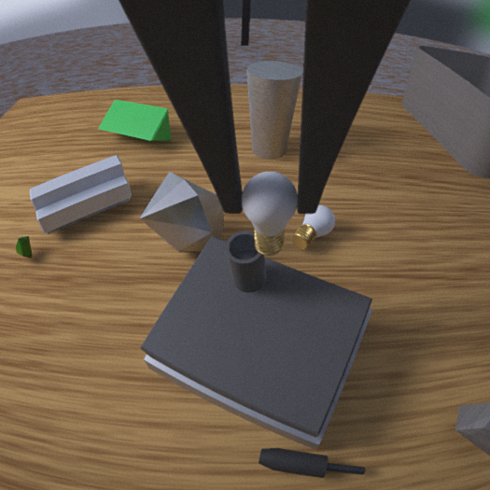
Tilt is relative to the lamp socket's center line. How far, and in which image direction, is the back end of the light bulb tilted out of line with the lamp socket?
3° to the right

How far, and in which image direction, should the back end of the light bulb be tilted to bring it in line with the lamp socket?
3° to the left

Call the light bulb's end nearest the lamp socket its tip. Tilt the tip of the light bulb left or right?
Right

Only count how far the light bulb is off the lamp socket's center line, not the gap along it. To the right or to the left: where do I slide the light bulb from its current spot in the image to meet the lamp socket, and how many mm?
To the left, 10.2 mm

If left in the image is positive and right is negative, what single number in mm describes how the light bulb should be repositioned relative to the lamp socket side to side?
+10.2 mm

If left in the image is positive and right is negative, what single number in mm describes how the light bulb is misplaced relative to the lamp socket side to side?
-10.2 mm

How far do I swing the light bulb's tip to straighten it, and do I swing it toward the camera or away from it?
6°, away from the camera

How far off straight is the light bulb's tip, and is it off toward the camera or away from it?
6°, toward the camera

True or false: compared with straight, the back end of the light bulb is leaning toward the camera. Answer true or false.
false
